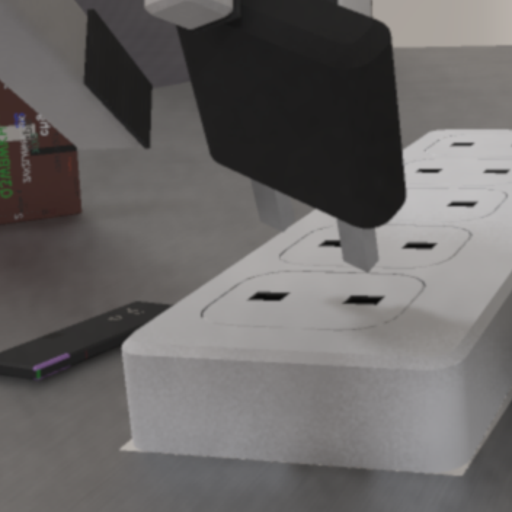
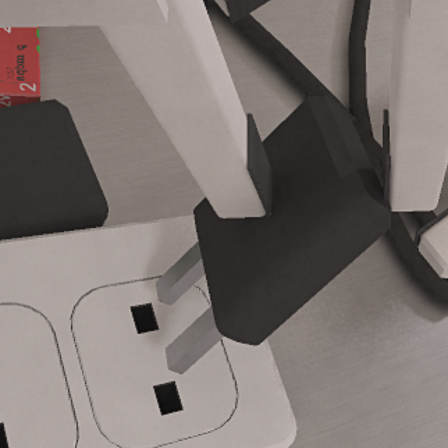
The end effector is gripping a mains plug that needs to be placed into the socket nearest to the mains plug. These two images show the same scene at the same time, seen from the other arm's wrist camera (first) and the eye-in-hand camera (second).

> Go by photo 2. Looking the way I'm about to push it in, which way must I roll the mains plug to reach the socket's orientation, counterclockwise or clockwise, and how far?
Counterclockwise, 17°.

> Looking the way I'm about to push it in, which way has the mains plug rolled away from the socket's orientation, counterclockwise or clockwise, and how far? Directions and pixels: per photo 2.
Clockwise, 17°.

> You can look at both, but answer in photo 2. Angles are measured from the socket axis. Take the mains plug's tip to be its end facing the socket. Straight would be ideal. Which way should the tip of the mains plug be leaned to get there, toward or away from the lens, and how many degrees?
Away from the lens, 29°

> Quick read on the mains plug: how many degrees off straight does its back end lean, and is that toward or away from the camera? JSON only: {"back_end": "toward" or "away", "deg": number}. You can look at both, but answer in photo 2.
{"back_end": "away", "deg": 29}

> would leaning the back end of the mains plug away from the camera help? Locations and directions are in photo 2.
no

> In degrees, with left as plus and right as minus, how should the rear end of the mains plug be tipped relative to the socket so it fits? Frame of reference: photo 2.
+18°

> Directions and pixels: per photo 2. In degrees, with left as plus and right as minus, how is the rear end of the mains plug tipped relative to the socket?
-18°

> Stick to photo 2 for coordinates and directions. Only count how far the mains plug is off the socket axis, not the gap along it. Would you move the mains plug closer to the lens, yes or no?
Yes

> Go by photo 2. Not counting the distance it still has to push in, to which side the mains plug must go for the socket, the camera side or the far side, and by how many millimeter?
To the camera side, 2.0 mm.
